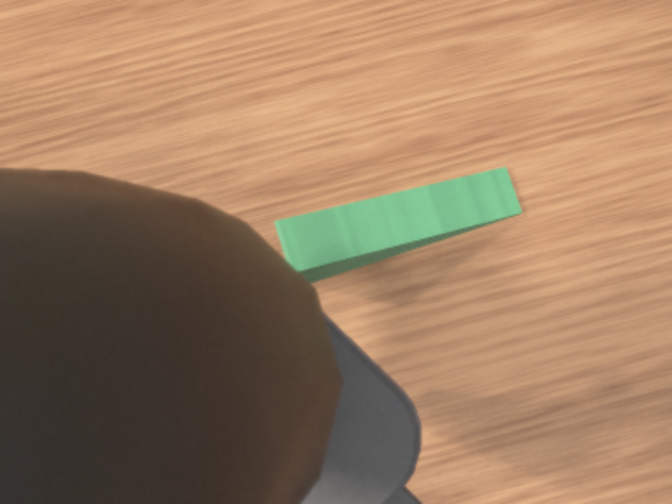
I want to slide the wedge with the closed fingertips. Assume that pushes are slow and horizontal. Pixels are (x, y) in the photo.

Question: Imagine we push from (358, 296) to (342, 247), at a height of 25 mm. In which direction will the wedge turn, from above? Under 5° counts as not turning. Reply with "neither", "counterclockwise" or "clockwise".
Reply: clockwise

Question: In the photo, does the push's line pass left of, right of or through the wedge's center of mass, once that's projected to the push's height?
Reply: Left of it

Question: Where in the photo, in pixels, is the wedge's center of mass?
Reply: (372, 231)

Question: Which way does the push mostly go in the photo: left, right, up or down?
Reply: up
